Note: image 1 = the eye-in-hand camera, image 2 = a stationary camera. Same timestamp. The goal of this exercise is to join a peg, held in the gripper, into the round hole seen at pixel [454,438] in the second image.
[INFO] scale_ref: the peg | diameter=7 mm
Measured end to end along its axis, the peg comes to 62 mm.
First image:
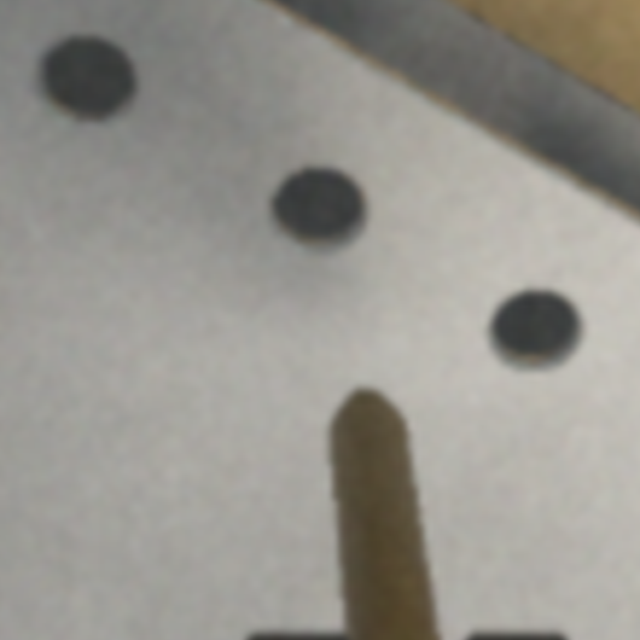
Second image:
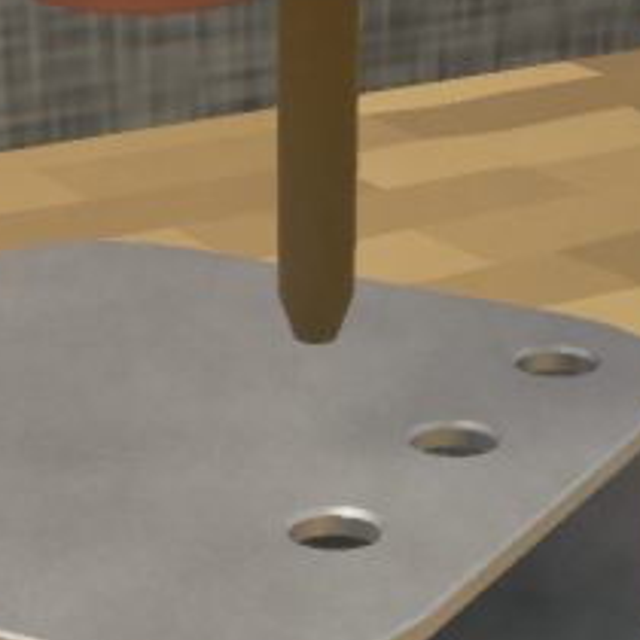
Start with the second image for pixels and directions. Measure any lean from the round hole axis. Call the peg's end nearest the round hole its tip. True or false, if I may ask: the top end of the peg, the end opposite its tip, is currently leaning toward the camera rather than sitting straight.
True

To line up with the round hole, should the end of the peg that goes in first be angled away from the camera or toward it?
toward

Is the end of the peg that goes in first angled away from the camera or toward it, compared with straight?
away

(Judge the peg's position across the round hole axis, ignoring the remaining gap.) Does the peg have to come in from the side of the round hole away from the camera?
No

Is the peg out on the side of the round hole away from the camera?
No

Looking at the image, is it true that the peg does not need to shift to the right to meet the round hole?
No

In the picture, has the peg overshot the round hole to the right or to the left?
It has overshot to the left.

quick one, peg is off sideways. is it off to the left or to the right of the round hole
to the left
